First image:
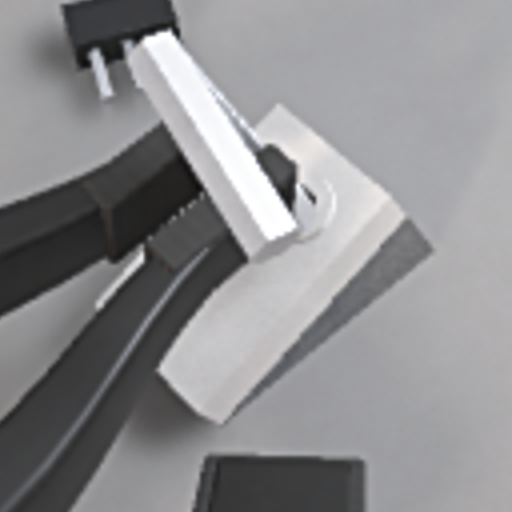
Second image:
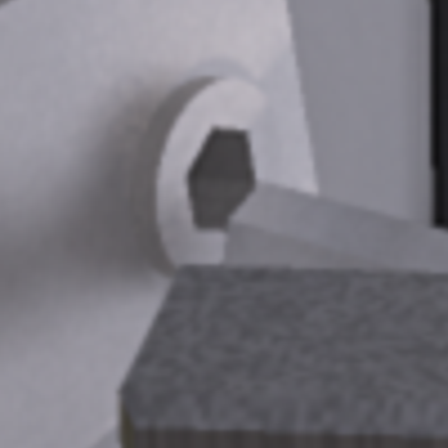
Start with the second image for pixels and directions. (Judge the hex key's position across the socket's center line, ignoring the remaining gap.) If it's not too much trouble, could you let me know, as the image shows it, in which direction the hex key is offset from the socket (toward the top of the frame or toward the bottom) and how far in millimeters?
Toward the bottom of the frame, 3.5 mm
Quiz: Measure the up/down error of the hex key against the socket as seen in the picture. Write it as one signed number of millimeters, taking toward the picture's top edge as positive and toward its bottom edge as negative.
-3.5 mm
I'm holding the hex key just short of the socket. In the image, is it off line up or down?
down
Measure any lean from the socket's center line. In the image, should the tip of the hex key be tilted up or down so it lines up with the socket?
down
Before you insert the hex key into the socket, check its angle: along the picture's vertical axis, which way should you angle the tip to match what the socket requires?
Down
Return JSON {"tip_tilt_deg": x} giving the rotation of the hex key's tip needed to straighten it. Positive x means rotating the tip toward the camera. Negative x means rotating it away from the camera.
{"tip_tilt_deg": -5}
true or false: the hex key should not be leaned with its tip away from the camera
false
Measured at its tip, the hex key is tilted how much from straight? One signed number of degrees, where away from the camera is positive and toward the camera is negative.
-5°
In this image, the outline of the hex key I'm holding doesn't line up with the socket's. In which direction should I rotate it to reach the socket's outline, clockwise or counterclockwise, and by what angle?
Counterclockwise, 14°.
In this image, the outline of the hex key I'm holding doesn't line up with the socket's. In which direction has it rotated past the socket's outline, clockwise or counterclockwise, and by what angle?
Clockwise, 14°.
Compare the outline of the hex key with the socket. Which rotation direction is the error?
Clockwise
